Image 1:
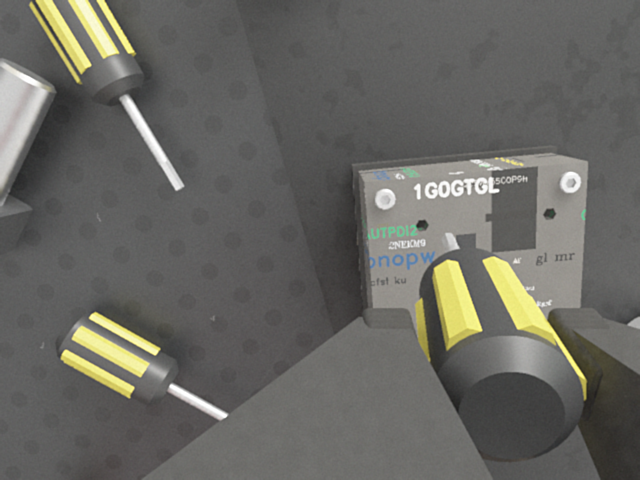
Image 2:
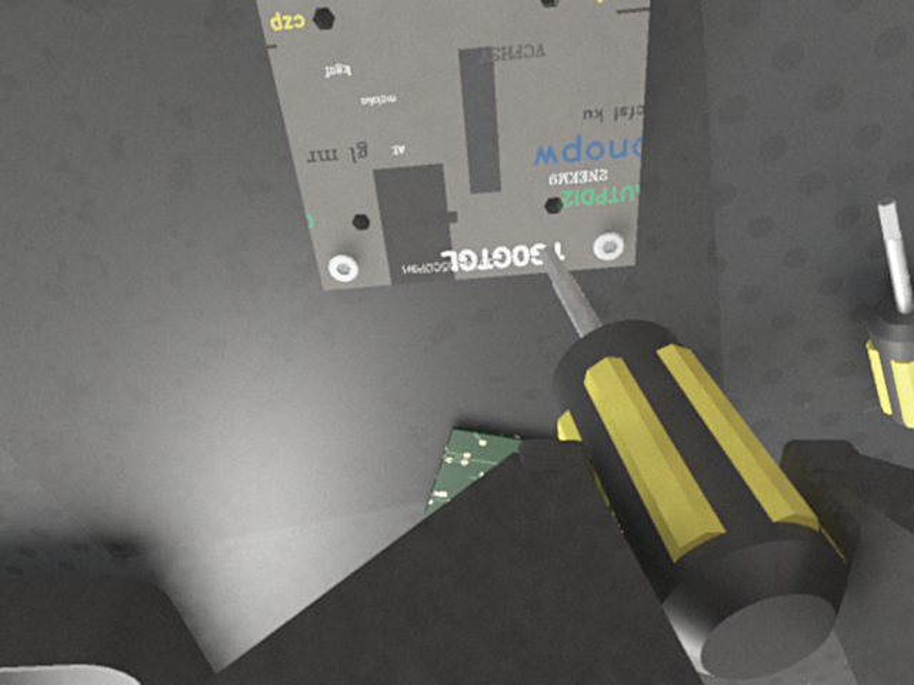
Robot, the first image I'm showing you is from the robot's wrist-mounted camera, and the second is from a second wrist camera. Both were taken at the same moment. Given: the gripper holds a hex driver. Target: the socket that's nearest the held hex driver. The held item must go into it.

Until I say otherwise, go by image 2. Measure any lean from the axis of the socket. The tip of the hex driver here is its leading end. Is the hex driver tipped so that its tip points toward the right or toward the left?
Its tip points toward the left.
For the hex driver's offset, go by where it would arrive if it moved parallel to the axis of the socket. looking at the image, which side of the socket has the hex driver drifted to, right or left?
left
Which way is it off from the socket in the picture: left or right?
Left
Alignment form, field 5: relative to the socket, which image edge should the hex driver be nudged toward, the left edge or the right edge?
Right edge
